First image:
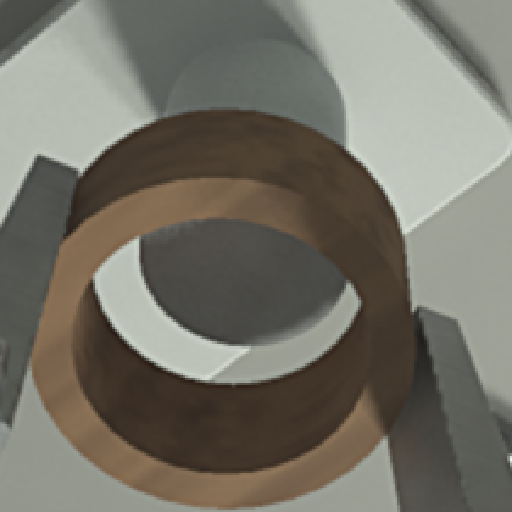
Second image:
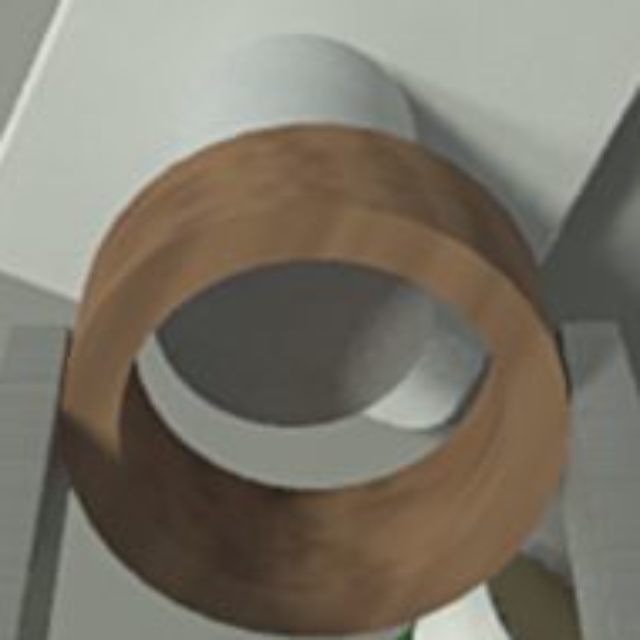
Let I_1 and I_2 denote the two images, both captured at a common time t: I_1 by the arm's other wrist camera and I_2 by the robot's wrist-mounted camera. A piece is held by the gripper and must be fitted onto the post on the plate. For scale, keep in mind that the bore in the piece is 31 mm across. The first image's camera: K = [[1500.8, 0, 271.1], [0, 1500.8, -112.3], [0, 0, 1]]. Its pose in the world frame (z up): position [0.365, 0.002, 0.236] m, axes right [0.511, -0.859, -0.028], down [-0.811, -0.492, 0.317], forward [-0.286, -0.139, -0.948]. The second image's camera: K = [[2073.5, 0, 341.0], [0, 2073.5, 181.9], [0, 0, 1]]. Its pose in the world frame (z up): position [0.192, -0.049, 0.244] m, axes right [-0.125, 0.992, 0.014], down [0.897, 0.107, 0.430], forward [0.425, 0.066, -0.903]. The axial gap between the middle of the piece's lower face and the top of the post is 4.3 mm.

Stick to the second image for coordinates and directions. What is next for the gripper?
It's lined up and straight, so push it straight on.
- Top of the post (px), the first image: (245, 255)
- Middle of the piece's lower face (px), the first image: (229, 267)
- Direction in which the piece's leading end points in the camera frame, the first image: [0.03, -0.32, 0.95]
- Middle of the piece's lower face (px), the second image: (314, 336)
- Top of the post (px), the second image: (291, 306)
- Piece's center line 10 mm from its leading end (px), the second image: (314, 397)
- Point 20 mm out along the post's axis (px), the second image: (289, 430)
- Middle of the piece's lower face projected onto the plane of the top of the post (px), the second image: (314, 311)
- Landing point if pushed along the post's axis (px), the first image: (231, 246)
